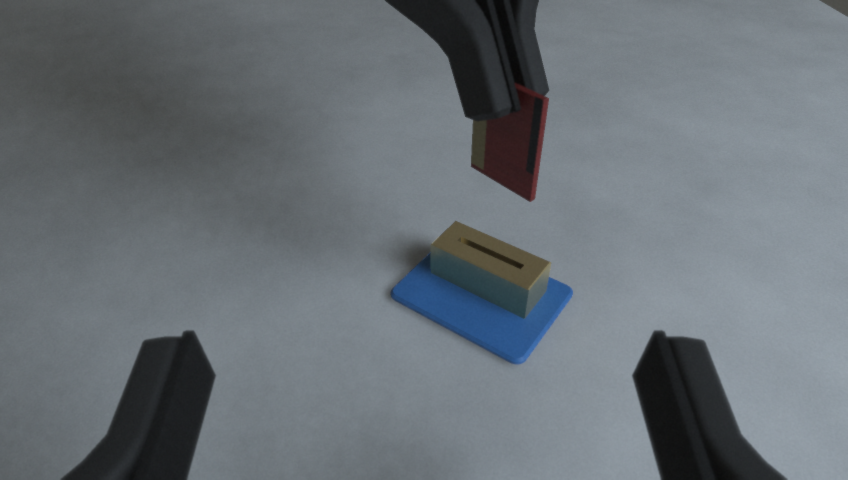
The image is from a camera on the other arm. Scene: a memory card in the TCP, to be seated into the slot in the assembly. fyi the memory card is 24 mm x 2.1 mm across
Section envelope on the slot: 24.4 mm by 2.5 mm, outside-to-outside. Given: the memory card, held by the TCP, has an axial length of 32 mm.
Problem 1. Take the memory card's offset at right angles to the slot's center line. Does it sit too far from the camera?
No.
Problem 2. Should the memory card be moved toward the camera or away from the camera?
away from the camera
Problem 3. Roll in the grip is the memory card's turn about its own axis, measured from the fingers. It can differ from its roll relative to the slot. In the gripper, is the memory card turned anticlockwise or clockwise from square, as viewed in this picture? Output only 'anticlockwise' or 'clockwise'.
anticlockwise
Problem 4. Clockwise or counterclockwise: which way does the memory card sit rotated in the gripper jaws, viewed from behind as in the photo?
Counterclockwise
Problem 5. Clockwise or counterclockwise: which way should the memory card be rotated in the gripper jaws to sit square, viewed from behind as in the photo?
Clockwise
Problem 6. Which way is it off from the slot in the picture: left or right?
Right
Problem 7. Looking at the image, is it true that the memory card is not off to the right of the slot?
No
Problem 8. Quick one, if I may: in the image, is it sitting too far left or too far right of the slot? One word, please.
right
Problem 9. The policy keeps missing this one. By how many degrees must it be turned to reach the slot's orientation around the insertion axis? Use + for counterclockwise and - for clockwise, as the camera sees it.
13°
